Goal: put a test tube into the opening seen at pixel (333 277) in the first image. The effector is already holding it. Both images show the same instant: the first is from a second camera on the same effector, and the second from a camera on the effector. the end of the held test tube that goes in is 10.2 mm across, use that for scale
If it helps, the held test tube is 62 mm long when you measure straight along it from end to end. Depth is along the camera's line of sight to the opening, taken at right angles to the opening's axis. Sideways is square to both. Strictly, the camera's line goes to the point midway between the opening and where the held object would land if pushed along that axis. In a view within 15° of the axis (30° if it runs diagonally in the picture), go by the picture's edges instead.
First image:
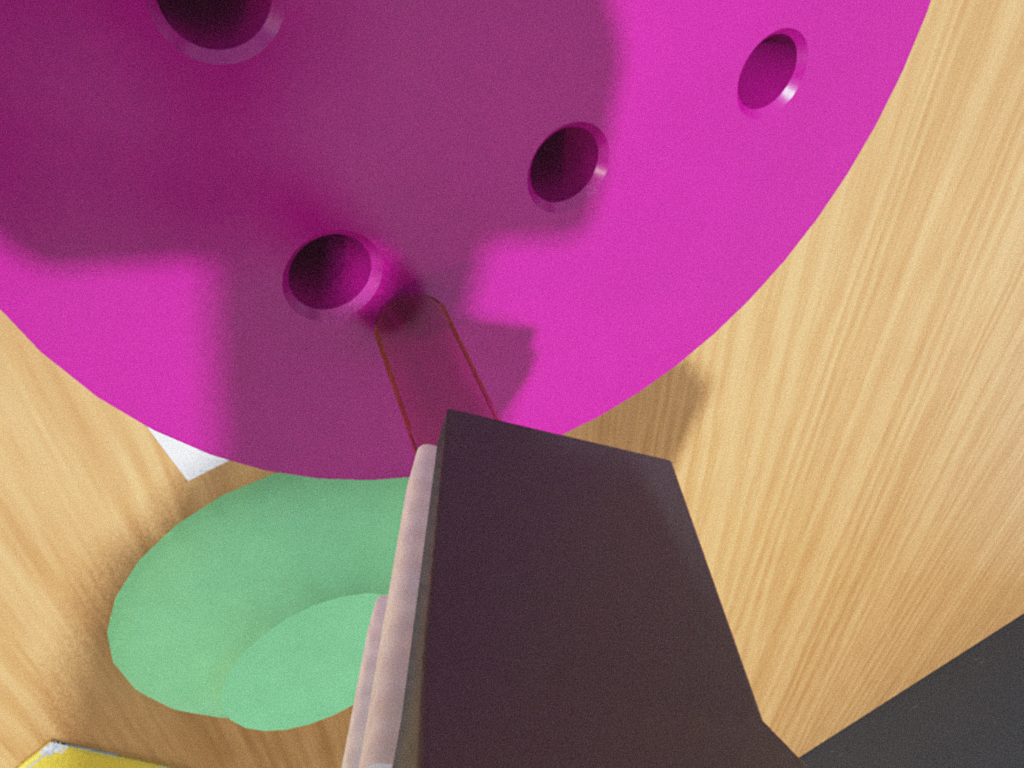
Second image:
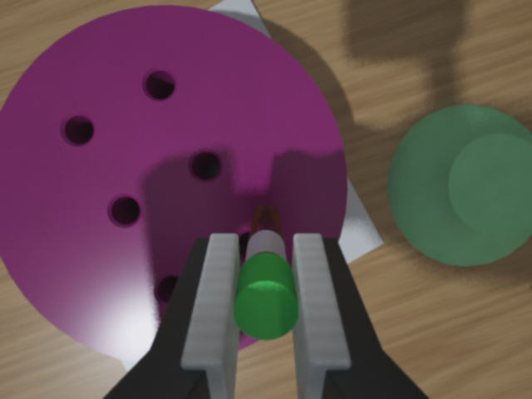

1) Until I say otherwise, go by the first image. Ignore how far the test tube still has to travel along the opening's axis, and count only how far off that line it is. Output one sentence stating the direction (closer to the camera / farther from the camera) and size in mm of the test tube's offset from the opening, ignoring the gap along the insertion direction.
The test tube is 12 mm farther from the camera.
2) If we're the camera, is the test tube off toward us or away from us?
away from us
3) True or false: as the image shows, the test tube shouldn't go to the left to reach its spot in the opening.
False
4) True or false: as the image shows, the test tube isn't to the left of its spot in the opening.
True
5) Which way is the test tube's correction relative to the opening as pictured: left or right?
Left
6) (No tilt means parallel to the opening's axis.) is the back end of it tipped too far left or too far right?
left
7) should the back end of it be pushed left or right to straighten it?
right
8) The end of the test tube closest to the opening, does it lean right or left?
It leans right.
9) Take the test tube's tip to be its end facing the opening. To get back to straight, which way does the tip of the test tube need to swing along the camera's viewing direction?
Toward the camera
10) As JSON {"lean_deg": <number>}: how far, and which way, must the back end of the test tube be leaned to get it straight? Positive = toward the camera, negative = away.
{"lean_deg": -9}
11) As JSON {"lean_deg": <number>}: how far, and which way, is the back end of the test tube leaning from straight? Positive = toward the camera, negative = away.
{"lean_deg": 9}
